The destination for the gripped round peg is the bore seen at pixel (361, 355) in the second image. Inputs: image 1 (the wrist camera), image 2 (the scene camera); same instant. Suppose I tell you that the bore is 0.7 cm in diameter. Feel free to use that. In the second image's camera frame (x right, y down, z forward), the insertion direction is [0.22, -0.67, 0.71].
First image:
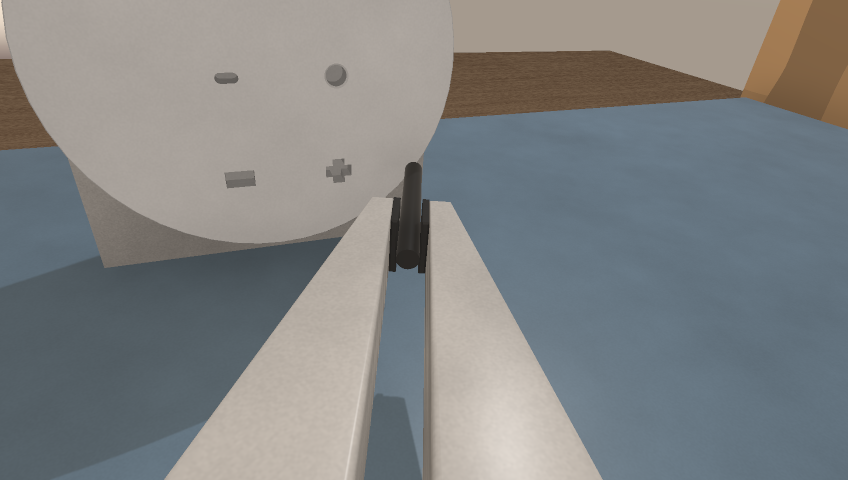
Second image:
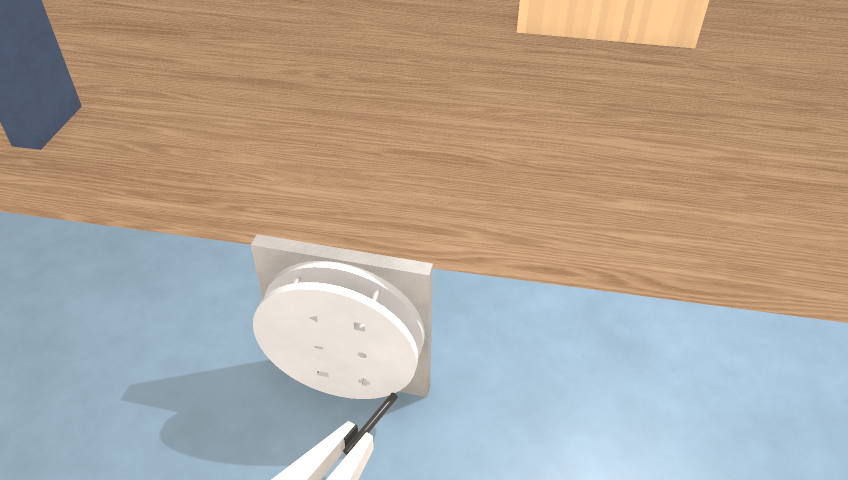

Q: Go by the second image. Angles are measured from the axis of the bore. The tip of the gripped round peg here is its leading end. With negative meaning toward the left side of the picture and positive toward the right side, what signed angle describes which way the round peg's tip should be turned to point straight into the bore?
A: -21°
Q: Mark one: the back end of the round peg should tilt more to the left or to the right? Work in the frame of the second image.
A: right
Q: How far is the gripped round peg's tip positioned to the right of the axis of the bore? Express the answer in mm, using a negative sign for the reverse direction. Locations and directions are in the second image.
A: 33.5
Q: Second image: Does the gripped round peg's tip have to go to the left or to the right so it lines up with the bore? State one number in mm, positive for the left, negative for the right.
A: 33.5
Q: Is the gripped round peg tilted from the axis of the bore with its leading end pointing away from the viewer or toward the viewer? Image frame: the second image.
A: Toward
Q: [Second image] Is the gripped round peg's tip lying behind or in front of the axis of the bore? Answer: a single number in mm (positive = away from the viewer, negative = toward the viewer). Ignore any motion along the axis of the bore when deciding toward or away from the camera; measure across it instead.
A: 26.3
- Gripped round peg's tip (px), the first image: (413, 169)
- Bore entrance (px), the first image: (336, 76)
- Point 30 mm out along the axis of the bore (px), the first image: (359, 102)
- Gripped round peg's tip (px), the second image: (394, 395)
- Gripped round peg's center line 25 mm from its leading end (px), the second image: (375, 418)
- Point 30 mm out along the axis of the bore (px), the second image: (350, 388)
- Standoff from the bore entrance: 7.2 mm
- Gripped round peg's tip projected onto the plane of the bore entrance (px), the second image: (396, 387)
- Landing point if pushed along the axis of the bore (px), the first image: (407, 162)
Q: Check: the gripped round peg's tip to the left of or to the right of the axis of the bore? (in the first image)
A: Right
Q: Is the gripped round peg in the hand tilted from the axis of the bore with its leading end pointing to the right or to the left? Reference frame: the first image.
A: Right
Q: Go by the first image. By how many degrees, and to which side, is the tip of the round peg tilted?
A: 21° to the right
